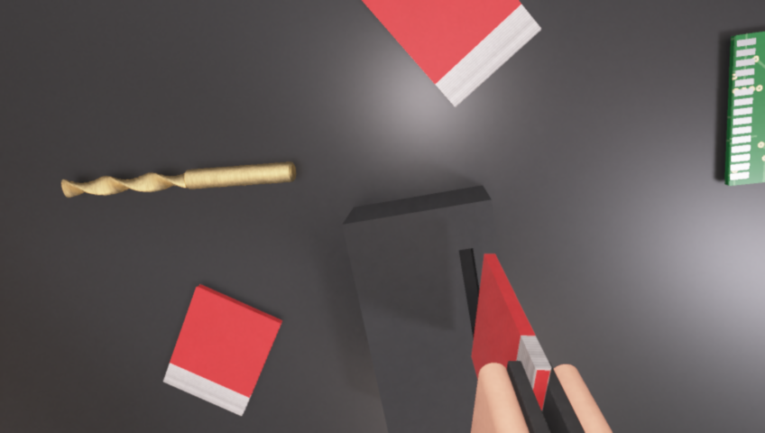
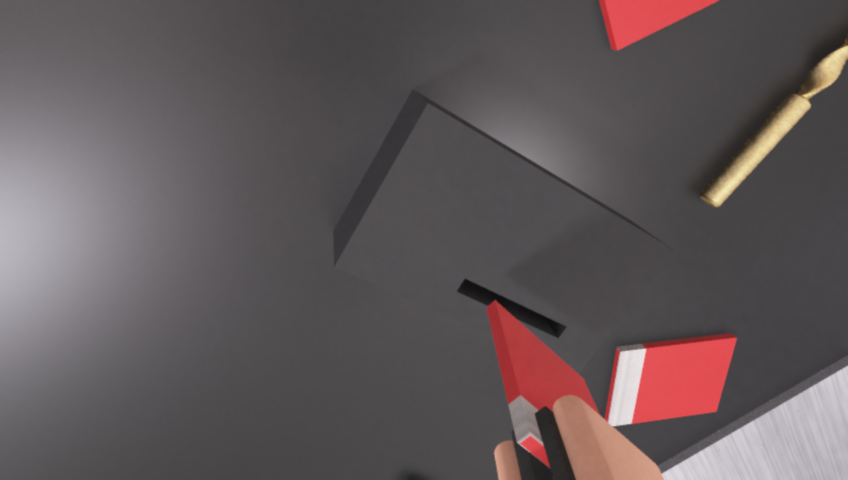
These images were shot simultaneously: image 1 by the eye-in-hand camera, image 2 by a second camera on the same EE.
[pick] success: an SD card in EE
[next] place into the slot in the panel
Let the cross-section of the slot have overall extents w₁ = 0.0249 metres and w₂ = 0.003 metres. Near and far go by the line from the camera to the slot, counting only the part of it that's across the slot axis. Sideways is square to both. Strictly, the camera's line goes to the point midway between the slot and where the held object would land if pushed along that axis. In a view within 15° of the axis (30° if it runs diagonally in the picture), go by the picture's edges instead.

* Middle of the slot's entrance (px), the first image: [474, 302]
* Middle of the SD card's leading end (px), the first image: [482, 307]
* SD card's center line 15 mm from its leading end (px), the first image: [500, 356]
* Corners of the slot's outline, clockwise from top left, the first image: [458, 250], [473, 248], [489, 352], [475, 354]
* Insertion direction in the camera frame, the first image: [0.09, -0.25, 0.96]
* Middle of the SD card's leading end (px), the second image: [536, 343]
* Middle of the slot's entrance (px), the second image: [513, 309]
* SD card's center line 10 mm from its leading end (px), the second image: [548, 378]
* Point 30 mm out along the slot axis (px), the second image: [583, 420]
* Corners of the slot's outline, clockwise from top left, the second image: [464, 278], [567, 326], [558, 338], [456, 291]
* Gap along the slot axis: 8.1 mm
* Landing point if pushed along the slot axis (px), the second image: [521, 319]
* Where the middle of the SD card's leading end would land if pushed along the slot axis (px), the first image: [478, 290]
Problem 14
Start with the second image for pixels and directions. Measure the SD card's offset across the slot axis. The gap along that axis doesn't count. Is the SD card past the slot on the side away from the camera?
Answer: Yes
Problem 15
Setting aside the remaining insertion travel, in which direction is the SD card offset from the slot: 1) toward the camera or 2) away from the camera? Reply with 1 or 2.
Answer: 2
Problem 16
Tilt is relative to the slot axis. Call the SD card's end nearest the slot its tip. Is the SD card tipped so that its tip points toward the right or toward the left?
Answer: Its tip points toward the right.
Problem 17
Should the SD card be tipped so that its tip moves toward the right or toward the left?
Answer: Its tip should move toward the left.
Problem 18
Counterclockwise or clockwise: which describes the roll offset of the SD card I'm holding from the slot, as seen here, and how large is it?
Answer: Clockwise, 13.0°.
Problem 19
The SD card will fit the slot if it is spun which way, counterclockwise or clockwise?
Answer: counterclockwise
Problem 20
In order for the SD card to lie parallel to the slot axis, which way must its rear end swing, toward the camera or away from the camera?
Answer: Away
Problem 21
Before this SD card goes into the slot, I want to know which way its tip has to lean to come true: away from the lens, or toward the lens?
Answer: Toward the lens
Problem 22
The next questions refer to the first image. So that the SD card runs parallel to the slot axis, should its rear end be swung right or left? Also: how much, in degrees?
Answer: Left, 3.2°
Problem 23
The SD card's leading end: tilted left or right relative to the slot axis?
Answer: Left
